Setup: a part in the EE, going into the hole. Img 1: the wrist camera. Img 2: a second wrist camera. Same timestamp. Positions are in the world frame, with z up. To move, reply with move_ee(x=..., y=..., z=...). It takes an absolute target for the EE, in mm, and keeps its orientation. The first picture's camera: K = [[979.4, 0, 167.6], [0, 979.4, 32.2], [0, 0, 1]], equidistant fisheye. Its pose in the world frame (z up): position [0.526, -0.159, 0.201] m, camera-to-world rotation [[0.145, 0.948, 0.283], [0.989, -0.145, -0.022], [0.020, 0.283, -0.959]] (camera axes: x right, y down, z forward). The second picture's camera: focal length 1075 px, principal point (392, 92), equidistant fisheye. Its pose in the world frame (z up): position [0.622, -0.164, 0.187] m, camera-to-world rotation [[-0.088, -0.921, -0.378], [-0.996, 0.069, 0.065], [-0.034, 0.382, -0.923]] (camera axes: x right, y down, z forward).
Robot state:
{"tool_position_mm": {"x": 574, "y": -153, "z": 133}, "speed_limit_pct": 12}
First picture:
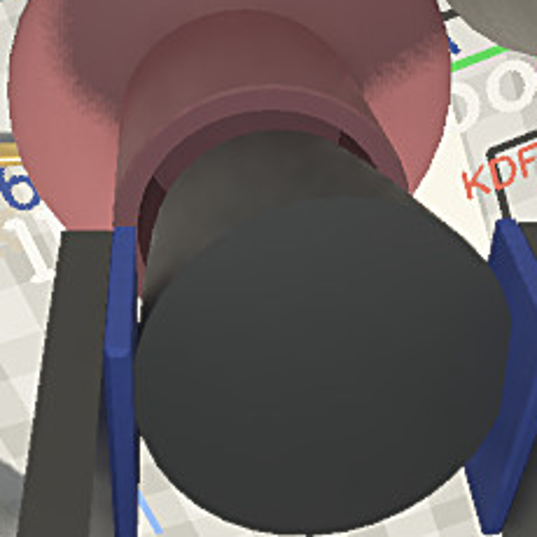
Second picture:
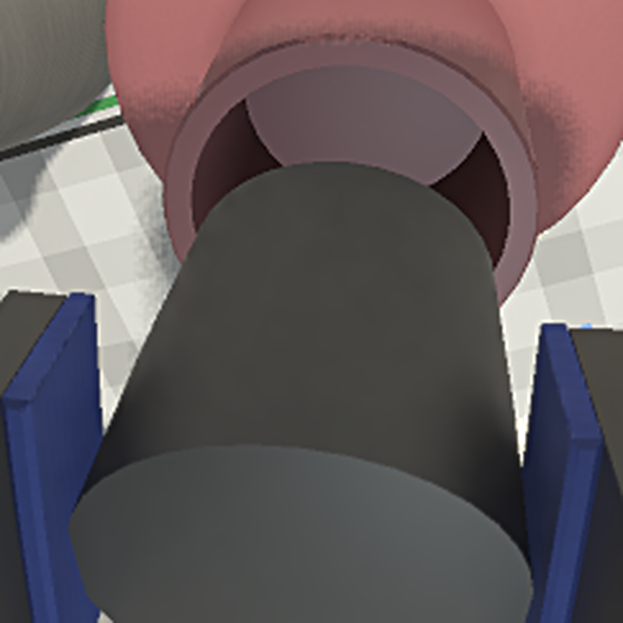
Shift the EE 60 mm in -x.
move_ee(x=514, y=-153, z=133)
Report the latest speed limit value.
12%
